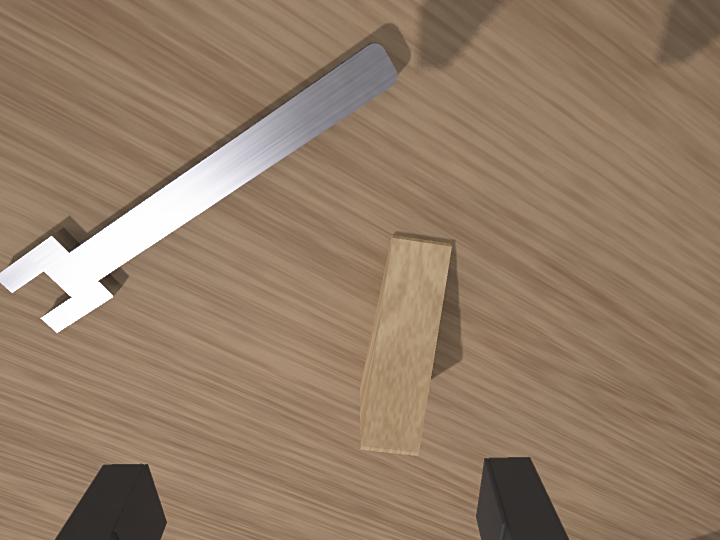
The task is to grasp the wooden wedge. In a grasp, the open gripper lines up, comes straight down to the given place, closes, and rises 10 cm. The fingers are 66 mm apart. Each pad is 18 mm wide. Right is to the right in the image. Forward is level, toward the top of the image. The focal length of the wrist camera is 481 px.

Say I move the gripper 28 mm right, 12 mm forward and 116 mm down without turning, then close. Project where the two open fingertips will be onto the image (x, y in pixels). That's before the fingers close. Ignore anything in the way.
(325, 223) and (487, 220)

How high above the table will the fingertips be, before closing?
4 mm

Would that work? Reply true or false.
false
